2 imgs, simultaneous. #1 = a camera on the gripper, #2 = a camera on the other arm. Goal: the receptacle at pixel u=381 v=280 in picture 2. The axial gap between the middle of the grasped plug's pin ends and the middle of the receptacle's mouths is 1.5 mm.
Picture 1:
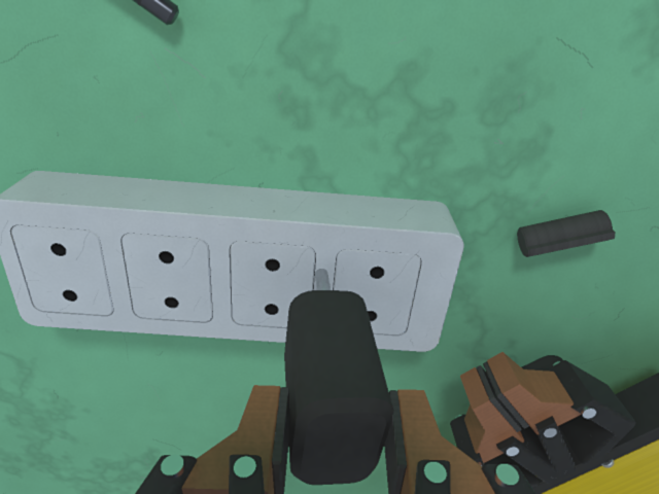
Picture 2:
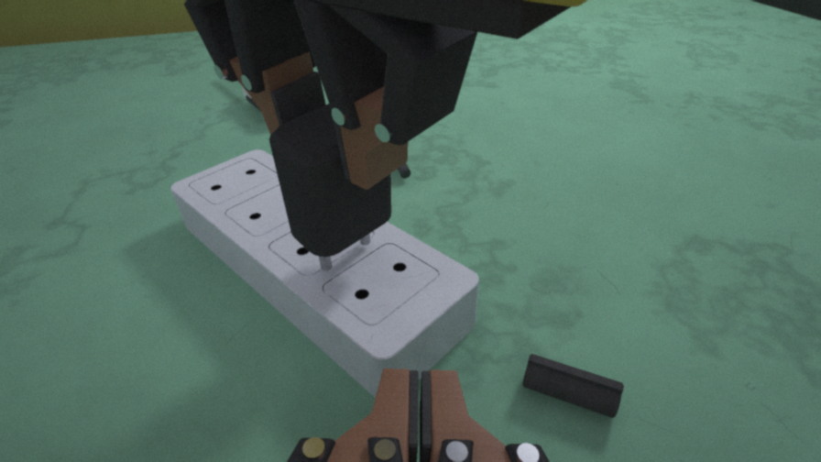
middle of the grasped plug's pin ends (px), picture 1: (318, 294)
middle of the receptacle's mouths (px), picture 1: (373, 295)
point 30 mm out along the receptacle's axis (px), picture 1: (380, 356)
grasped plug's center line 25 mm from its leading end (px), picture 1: (326, 348)
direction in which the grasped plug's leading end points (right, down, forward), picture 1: [-0.12, -0.57, 0.81]
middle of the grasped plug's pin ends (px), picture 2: (346, 254)
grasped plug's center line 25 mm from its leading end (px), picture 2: (340, 207)
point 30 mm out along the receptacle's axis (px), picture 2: (374, 213)
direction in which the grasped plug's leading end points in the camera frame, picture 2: [-0.02, 0.70, 0.72]
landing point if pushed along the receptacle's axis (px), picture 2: (346, 257)
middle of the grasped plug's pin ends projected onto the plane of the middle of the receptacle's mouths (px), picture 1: (318, 291)

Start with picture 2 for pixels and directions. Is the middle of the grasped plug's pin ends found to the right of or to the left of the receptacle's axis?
left

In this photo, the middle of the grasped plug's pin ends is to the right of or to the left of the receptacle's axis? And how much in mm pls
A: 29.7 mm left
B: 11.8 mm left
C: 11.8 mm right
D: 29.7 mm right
B

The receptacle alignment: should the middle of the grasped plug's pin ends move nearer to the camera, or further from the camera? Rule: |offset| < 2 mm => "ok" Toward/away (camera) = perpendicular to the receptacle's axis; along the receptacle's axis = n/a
nearer

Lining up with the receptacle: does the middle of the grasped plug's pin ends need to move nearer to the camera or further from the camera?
nearer

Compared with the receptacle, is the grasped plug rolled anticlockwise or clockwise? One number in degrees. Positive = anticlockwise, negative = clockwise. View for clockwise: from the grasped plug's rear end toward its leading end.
-2

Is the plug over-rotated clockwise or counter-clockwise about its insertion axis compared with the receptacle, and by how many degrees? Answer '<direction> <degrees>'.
clockwise 2

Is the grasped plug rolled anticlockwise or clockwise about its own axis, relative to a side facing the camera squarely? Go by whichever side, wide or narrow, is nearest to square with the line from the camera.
anticlockwise

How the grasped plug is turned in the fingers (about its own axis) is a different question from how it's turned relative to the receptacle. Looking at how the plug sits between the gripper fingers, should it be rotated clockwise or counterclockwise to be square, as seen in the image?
Counterclockwise

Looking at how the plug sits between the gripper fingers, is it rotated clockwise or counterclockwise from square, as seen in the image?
Clockwise

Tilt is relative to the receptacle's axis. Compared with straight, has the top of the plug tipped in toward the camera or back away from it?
It has tipped 8 degrees in toward the camera.

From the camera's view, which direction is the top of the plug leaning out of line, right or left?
Right

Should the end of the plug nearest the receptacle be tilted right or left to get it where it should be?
right

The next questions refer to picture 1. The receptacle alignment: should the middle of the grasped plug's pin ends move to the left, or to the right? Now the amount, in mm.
19.2 mm right

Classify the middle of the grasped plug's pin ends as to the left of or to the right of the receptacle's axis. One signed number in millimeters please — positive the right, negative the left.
-19.2

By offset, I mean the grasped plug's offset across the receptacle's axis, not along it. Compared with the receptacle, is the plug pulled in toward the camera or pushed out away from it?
Pulled in

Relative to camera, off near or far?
Near
